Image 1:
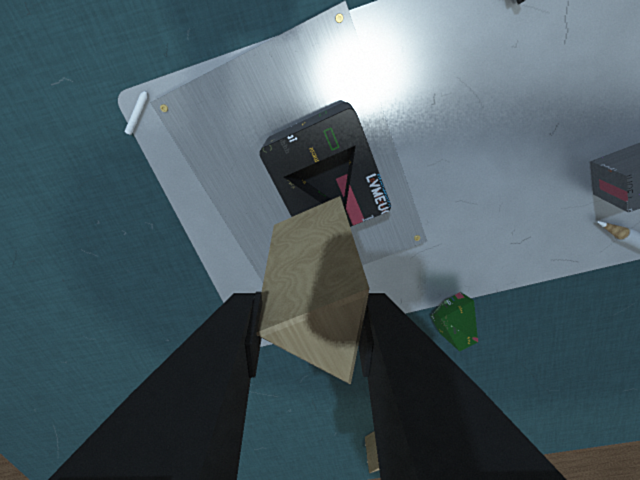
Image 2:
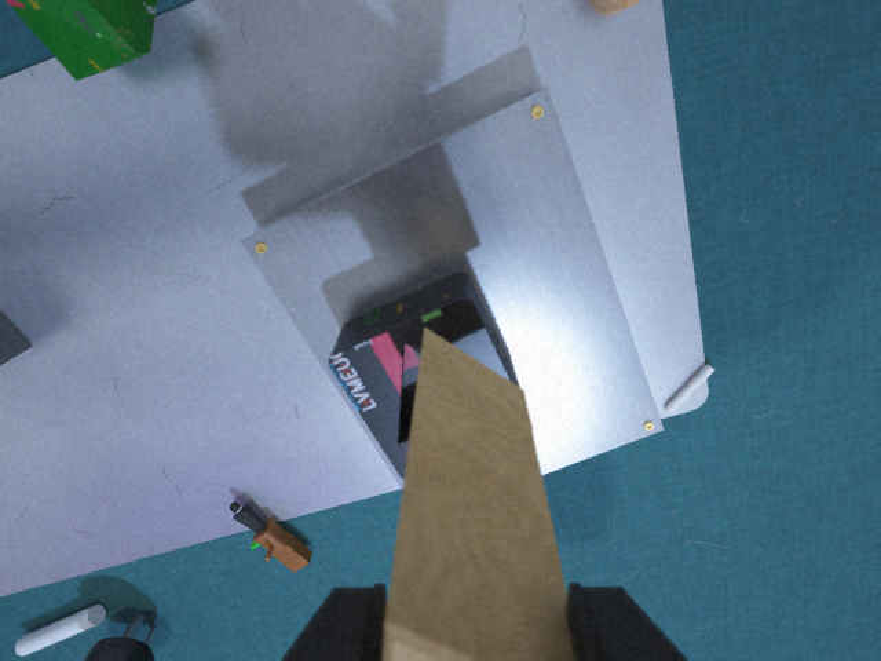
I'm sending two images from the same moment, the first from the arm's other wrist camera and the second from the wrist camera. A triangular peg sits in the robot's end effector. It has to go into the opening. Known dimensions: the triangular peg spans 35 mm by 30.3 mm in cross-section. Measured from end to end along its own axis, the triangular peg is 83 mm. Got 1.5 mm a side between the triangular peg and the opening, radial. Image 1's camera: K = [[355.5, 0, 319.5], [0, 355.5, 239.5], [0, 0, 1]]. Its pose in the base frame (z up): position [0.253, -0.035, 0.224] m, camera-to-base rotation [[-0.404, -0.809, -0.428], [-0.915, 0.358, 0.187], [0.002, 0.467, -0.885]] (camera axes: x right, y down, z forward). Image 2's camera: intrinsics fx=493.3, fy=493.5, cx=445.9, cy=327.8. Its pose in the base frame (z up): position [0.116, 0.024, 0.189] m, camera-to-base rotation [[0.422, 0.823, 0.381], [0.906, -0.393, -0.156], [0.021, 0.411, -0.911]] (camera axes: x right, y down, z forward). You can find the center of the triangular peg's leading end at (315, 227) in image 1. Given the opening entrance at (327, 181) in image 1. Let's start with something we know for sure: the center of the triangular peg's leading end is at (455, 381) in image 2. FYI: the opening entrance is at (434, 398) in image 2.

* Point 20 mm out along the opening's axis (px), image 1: (328, 195)
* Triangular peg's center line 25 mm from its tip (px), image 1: (317, 249)
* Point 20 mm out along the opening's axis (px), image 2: (434, 434)
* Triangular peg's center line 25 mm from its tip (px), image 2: (454, 438)
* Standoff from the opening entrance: 18.7 mm
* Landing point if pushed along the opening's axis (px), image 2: (453, 352)
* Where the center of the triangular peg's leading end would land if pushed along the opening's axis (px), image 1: (315, 212)

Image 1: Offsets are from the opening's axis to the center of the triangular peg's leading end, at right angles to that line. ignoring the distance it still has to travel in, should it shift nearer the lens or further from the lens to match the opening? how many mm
nearer the lens, 17.2 mm

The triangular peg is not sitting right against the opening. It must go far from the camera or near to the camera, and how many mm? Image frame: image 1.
Near to the camera, by 17.2 mm.

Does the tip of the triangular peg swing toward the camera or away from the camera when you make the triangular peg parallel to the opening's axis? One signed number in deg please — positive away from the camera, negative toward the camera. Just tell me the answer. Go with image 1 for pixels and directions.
-3.0

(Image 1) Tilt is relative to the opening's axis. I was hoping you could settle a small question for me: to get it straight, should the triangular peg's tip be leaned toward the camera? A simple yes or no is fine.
Yes

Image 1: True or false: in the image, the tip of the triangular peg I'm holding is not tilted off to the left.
False

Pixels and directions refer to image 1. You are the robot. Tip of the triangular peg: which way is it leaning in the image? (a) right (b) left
b
